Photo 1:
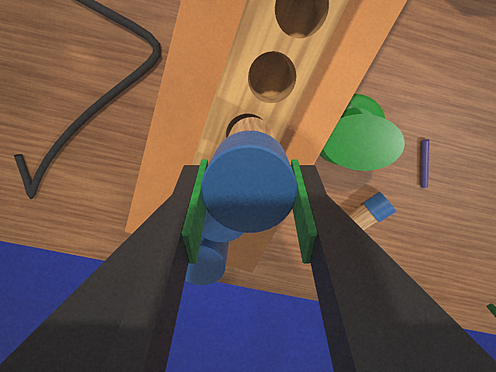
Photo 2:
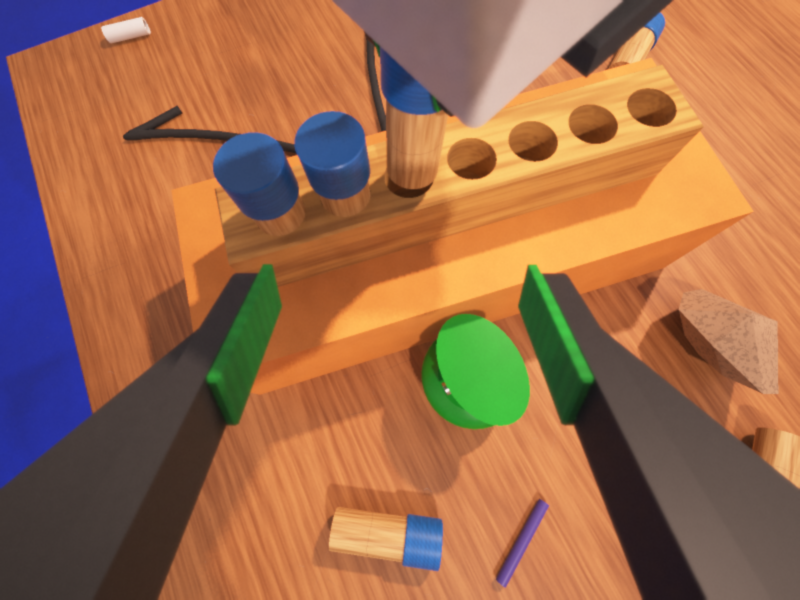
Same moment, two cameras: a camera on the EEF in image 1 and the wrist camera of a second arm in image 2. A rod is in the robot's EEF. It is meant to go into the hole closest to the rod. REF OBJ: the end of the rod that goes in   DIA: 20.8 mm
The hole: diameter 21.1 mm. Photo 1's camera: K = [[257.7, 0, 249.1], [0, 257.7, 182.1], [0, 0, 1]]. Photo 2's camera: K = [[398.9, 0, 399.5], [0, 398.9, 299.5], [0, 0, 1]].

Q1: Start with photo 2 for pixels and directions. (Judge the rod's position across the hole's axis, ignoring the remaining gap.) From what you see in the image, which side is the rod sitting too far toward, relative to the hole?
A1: The right
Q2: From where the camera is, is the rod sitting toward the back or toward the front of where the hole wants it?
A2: front
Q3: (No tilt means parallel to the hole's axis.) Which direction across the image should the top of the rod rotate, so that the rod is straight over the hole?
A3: Left
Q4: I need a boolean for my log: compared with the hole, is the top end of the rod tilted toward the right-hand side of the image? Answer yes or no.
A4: yes
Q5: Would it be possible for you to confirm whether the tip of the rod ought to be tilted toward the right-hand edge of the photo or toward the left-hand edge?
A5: It ought to be tilted toward the right-hand edge.
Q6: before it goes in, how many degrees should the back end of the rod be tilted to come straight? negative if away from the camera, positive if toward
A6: +2.3°
